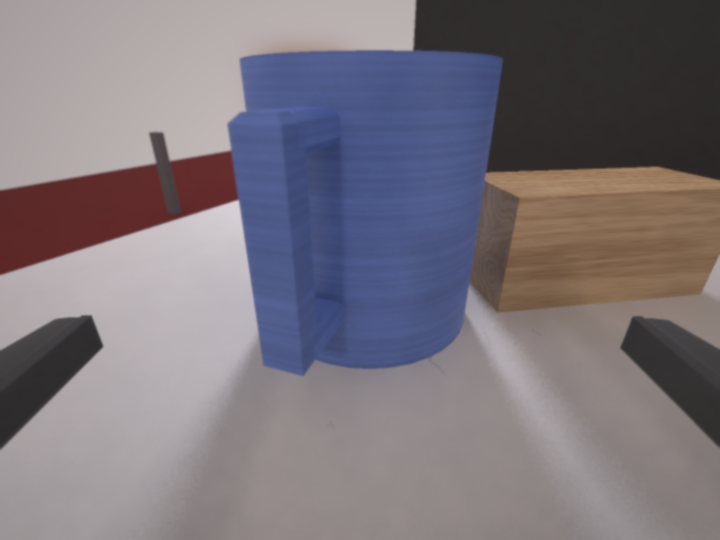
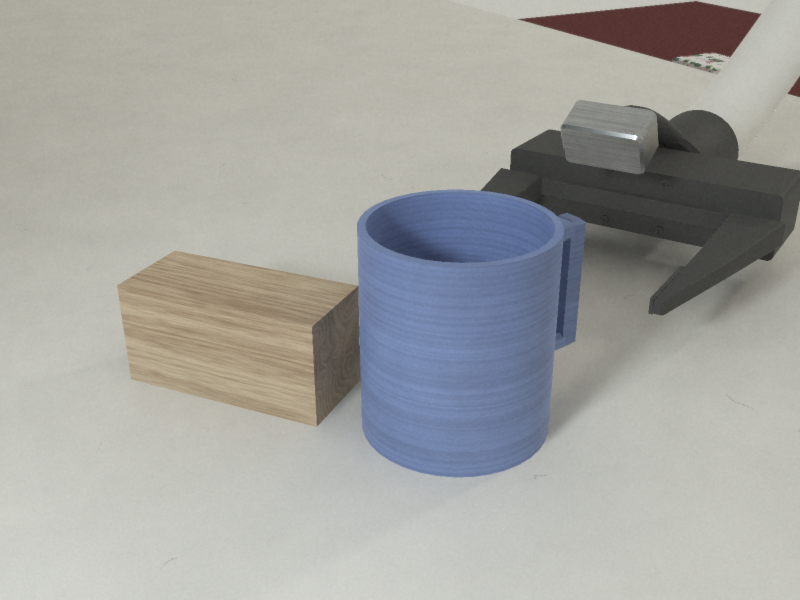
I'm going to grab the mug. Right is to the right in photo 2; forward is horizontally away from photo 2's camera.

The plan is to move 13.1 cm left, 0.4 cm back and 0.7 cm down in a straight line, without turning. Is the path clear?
No.
